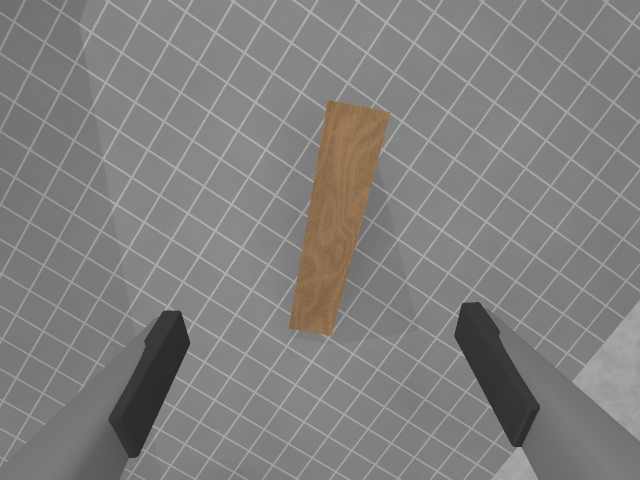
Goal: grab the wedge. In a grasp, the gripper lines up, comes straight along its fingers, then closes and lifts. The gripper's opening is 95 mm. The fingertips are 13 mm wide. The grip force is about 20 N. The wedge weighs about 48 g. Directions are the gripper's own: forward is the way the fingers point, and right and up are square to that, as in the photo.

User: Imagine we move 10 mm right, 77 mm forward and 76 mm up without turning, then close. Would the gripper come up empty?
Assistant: Yes.

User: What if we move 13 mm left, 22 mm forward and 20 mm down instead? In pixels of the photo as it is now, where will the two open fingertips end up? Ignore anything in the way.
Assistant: (185, 326) and (399, 320)

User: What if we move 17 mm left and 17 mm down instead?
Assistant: (152, 363) and (404, 356)

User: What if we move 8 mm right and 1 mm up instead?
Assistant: (208, 325) and (479, 317)

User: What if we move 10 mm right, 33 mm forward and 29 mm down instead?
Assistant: (245, 323) and (440, 317)

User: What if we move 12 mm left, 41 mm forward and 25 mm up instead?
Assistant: (180, 215) and (401, 209)

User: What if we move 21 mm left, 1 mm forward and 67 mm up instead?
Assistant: (45, 127) and (418, 117)

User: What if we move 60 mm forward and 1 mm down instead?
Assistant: (228, 246) and (411, 241)
